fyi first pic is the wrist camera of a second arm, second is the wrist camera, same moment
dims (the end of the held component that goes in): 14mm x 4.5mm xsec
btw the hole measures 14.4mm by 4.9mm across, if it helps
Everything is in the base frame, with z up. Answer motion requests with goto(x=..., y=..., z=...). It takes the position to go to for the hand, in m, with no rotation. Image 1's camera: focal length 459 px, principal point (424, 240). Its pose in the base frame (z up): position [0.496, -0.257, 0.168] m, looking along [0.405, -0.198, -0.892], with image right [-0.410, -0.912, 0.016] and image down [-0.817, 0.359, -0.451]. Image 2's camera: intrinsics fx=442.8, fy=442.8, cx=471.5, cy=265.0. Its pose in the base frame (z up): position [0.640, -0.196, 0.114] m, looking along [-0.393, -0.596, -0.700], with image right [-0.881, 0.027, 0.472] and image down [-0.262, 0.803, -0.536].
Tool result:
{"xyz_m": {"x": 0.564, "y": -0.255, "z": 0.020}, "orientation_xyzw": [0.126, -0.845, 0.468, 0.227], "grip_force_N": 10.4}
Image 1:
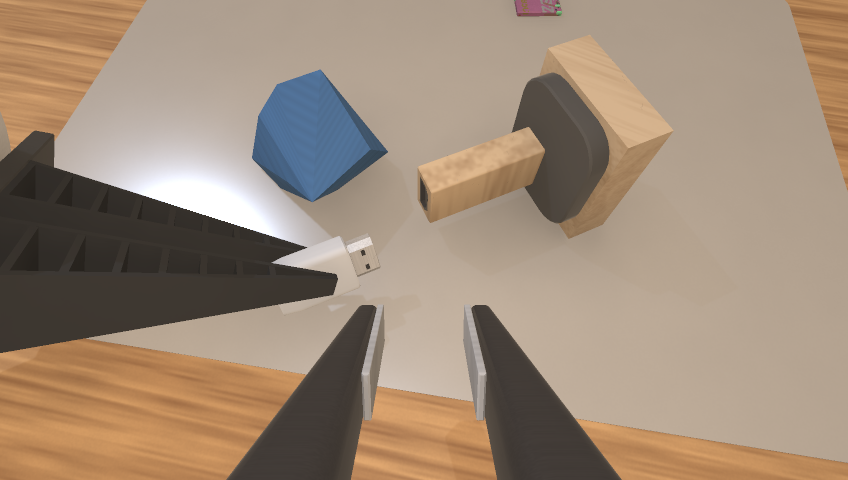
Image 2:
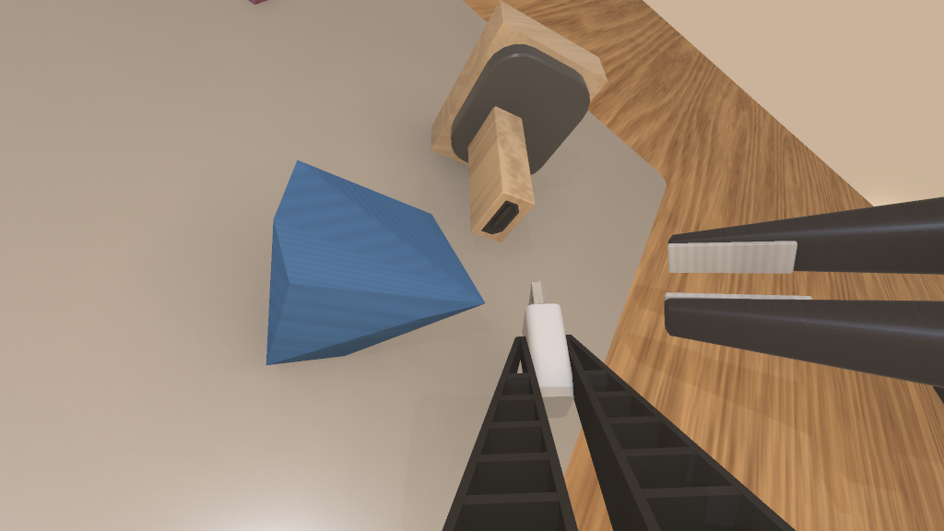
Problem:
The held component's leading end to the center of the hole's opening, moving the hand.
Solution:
goto(x=0.577, y=-0.279, z=0.023)
